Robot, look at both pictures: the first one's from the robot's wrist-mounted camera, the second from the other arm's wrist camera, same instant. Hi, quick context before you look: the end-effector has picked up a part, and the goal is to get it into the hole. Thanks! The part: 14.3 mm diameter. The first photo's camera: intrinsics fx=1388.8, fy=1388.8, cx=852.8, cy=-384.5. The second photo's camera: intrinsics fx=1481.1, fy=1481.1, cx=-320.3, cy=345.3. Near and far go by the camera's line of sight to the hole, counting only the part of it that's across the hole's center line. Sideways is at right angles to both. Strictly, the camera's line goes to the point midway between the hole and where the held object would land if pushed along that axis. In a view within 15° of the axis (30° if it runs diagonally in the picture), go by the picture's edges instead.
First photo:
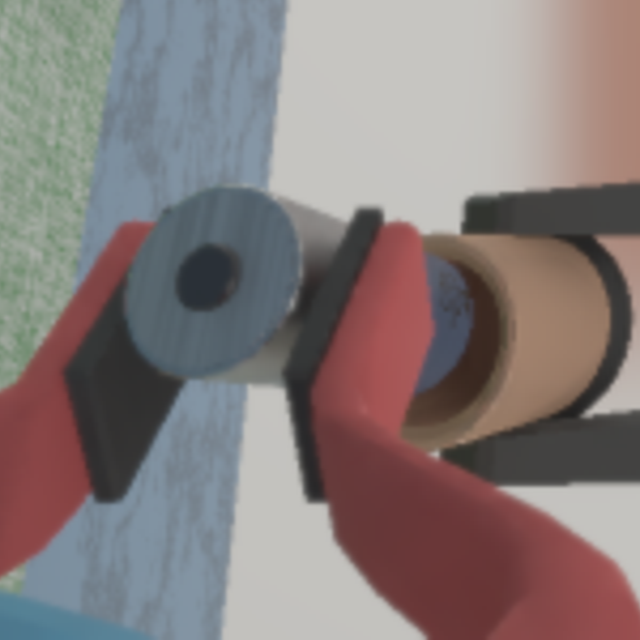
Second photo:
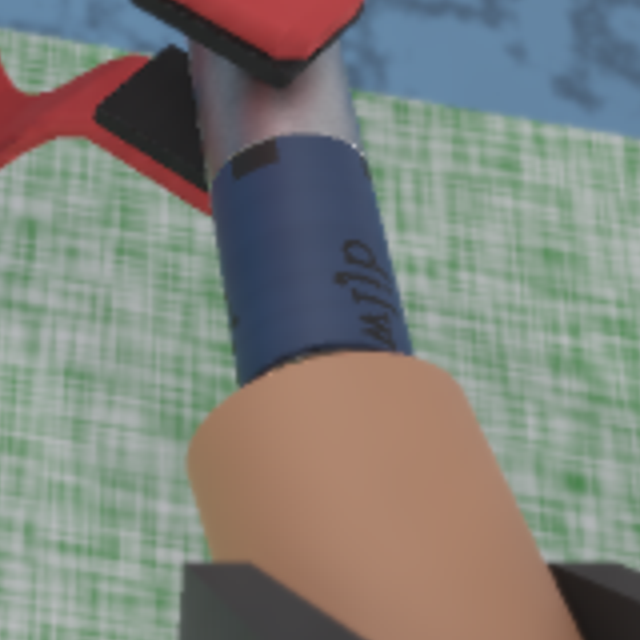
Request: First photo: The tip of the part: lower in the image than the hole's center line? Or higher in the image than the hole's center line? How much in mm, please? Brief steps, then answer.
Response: Tip at (408, 324), hole at (423, 340)
Gap along the axis ≈ 4.7 mm
Pushed straight in, it lands at (426, 322)
Its miss has a component of 18.5 px toward the top of the picture
Scale that way ≈ 9.82 px/mm
Offset = 18.5 / 9.82 = 1.9 mm
So: 1.9 mm higher
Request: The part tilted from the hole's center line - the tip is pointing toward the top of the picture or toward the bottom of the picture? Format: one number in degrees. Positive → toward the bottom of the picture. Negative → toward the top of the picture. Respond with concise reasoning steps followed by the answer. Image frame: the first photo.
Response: Tip at (408, 324)
50 mm back along its center line: (212, 277)
If it were straight, that would be at (138, 353)
The difference has a component of 67.7 px toward the top of the picture
At about 14.06 px/mm, that's 67.7 / 14.06 = 4.8 mm
Its back end leans asin(4.8 / 50) = 6° that way, so its tip points toward the bottom of the picture
So: 6
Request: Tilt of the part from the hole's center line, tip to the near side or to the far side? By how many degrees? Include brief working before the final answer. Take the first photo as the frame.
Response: Tip at (408, 324)
50 mm back along its center line: (212, 277)
If it were straight, that would be at (138, 353)
The difference has a component of 64.0 px to the near side
At about 12.02 px/mm, that's 64.0 / 12.02 = 5.3 mm
Its back end leans asin(5.3 / 50) = 6° that way, so its tip points to the far side
So: 6° to the far side
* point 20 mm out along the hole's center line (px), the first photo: (341, 352)
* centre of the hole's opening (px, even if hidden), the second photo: (323, 439)
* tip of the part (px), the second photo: (329, 396)
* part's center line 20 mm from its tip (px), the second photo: (295, 222)
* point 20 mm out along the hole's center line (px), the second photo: (259, 271)
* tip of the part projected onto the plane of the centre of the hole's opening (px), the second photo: (345, 439)
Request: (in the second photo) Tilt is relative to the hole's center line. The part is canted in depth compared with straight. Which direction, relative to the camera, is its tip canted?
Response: Away from the camera
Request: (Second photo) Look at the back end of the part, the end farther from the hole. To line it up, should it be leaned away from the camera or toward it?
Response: Away
